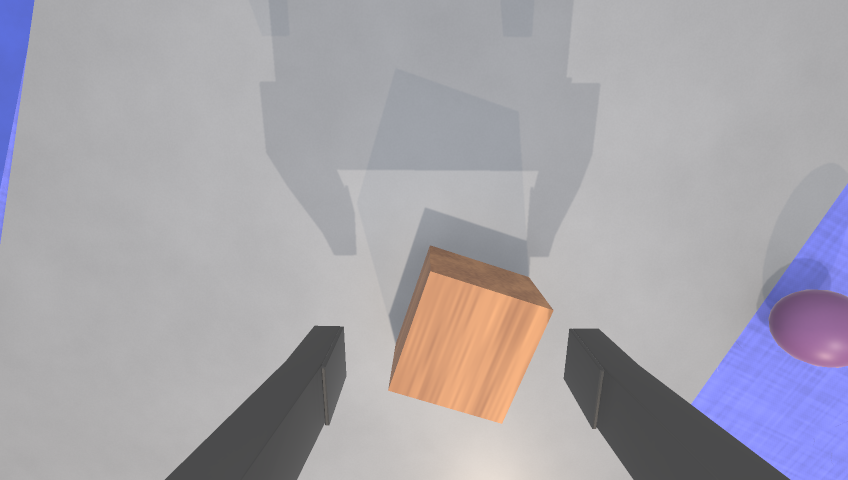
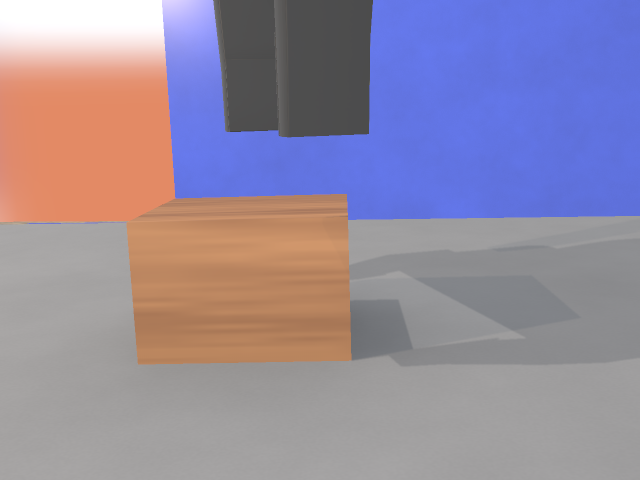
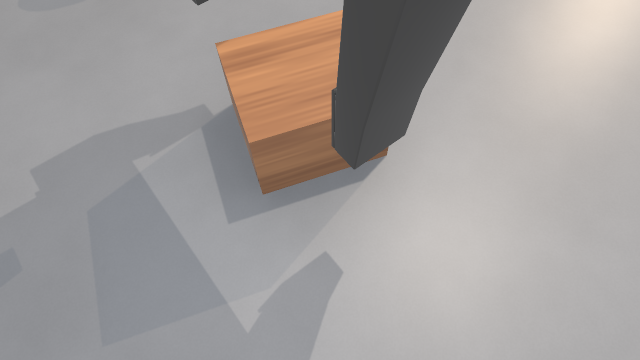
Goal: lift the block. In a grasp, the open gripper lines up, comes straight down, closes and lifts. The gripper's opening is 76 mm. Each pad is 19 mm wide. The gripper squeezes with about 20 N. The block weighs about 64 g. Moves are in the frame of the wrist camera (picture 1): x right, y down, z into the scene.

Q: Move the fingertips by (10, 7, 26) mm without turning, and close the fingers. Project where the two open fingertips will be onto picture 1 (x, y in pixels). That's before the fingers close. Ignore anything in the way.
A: (382, 349) and (565, 351)

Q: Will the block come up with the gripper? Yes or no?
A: Yes
